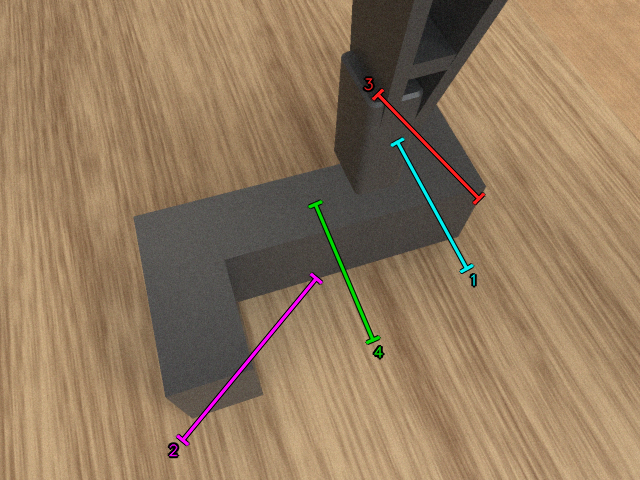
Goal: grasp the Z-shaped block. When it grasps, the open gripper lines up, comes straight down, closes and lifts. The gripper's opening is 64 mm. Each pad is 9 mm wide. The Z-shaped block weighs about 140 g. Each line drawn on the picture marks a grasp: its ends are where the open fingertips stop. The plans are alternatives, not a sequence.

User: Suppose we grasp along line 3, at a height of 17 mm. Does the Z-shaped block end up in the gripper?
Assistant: No.

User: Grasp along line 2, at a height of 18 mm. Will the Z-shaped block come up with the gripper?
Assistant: No

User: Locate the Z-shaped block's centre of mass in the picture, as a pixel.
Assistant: (314, 227)
